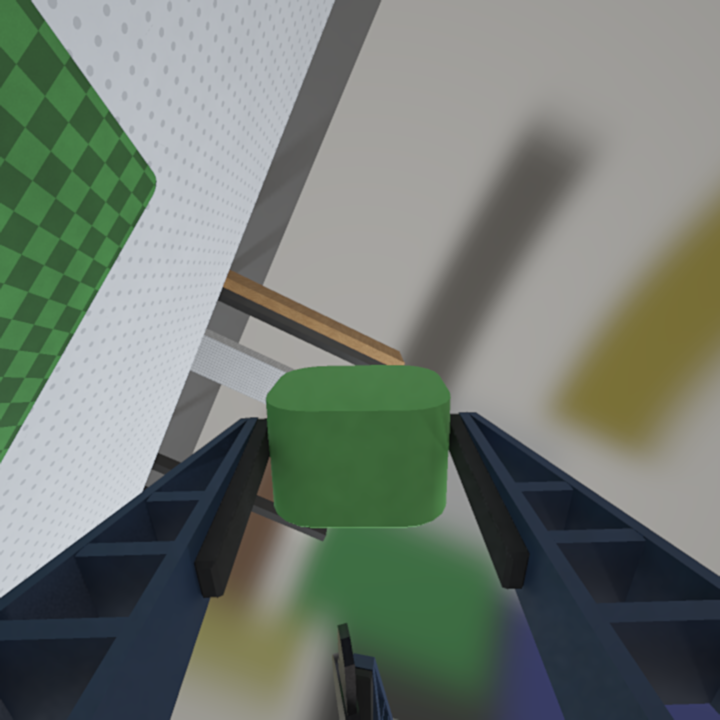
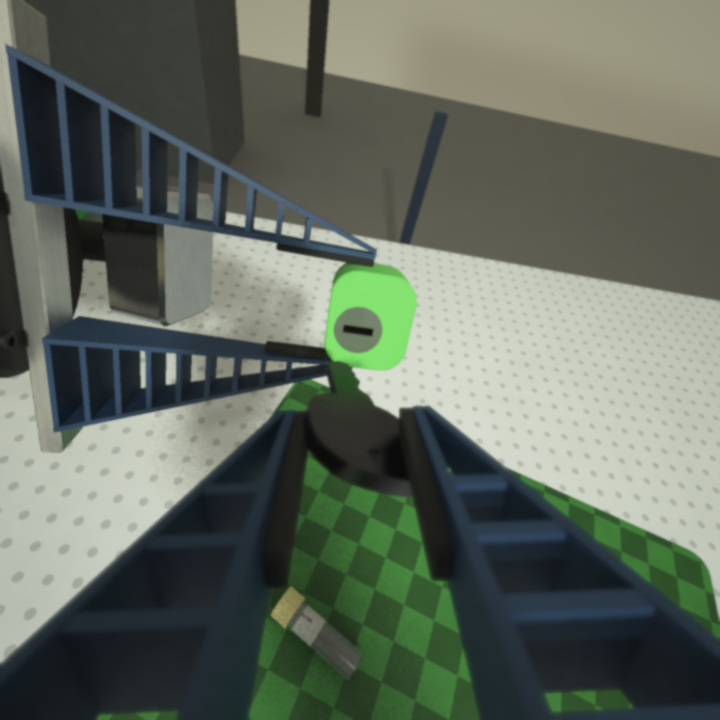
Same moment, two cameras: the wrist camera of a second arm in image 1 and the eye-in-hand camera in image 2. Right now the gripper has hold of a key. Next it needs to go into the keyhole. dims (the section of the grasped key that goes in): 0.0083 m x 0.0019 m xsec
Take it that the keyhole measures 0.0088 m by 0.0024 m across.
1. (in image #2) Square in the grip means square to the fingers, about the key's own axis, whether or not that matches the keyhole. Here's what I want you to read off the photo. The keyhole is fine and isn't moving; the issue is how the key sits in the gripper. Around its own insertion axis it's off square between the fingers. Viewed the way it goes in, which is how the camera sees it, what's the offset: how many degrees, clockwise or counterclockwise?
26 degrees clockwise
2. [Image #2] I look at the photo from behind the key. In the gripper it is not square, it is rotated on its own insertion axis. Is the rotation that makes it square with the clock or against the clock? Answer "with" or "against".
against
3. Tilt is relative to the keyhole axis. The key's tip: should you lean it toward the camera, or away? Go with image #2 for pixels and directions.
away
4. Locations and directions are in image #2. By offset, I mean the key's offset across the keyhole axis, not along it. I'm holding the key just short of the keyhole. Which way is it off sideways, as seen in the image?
Left.
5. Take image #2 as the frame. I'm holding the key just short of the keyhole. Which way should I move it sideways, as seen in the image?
Right.
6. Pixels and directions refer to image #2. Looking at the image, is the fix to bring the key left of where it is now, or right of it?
The fix is to bring it right.
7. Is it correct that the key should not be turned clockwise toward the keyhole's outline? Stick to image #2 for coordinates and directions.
Yes
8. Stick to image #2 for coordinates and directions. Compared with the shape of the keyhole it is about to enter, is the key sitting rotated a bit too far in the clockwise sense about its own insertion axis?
Yes
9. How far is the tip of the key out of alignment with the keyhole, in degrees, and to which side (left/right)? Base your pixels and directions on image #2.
9 degrees, left
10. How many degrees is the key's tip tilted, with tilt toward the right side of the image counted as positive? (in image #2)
-9°
